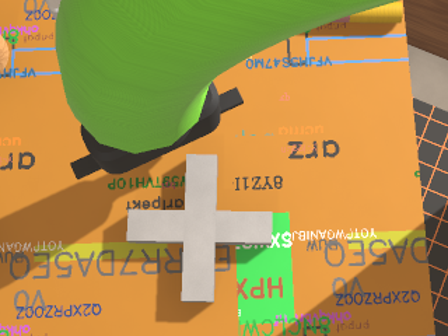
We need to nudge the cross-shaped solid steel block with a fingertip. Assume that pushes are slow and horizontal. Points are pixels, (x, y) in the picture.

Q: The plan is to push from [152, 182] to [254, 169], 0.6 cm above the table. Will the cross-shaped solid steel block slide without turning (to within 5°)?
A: No.
